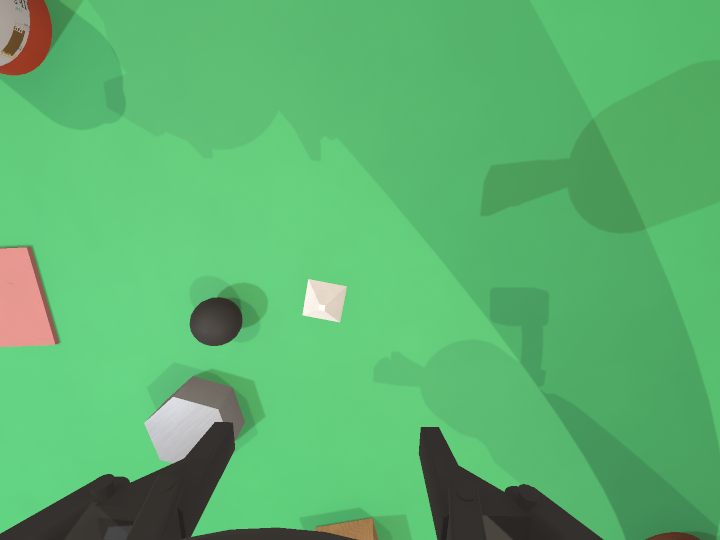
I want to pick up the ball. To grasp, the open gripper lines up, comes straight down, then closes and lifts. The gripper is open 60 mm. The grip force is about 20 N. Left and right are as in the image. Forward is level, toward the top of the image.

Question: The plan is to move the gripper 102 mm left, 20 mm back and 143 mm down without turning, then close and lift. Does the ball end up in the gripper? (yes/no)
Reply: yes

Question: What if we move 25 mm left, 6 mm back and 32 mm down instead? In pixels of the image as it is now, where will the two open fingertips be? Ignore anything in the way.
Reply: (207, 390) and (347, 394)

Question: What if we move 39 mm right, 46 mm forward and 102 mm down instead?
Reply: (359, 246) and (457, 248)

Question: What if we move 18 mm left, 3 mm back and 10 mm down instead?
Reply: (196, 420) and (363, 424)

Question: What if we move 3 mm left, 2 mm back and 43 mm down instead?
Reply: (264, 369) and (395, 372)

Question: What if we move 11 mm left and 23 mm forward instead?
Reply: (192, 371) and (387, 376)

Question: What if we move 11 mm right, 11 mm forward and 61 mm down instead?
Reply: (302, 328) and (421, 330)

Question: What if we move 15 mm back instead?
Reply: (238, 473) and (417, 477)

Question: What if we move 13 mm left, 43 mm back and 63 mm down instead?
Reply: (264, 417) and (372, 419)
